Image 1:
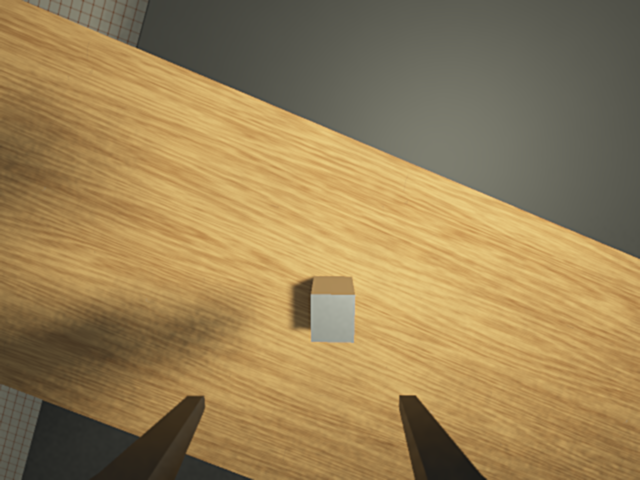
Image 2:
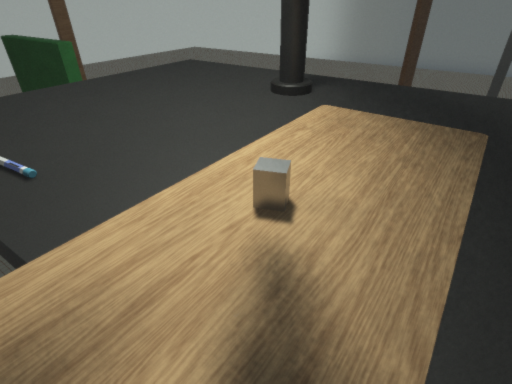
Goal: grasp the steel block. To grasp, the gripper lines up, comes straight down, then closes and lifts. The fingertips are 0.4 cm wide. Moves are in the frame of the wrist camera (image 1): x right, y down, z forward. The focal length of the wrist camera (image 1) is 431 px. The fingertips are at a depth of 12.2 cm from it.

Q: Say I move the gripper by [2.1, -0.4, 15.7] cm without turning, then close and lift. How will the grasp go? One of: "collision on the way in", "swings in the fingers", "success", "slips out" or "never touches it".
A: success
